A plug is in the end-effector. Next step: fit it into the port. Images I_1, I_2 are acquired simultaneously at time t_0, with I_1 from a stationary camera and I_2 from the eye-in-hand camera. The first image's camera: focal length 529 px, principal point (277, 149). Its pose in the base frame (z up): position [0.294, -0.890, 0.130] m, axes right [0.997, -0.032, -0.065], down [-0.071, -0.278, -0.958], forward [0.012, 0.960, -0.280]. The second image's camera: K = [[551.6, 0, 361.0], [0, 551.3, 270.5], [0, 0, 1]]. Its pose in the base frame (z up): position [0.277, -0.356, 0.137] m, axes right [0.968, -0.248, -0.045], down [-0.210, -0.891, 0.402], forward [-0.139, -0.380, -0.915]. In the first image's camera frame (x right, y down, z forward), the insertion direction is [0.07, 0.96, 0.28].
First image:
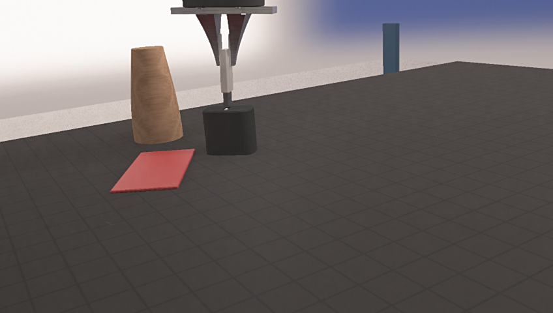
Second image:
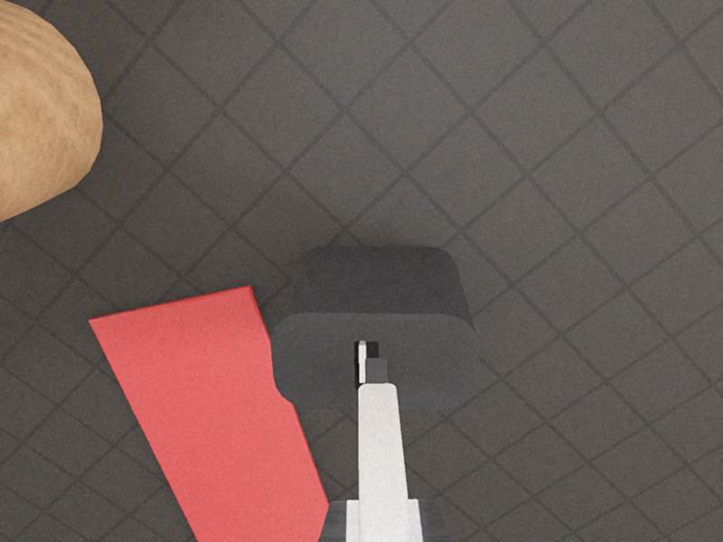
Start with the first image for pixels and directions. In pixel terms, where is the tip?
(227, 104)
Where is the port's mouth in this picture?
(226, 108)
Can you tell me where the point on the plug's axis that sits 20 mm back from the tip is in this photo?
(226, 82)
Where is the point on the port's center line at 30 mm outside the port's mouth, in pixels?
(223, 75)
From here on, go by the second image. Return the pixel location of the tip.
(375, 381)
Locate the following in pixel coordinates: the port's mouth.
(366, 366)
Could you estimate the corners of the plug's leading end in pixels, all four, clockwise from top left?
(364, 357), (386, 357), (385, 404), (365, 404)
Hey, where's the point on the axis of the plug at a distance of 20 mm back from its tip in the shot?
(378, 446)
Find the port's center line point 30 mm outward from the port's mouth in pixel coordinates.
(360, 465)
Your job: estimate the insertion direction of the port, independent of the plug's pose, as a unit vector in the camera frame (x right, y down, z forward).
[0.04, -0.40, 0.91]
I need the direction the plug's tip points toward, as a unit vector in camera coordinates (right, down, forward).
[-0.01, -0.40, 0.92]
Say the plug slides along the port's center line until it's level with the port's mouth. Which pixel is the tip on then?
(375, 371)
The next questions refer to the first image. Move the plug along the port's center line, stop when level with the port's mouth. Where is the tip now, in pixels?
(228, 108)
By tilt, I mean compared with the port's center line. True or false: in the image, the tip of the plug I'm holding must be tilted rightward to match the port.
True
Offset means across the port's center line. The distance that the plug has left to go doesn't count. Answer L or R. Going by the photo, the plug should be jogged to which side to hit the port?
L
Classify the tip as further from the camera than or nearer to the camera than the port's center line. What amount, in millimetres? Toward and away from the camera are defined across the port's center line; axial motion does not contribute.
1.9 mm nearer
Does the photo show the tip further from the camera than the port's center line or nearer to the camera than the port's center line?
nearer
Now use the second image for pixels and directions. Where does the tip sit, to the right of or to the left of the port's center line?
right
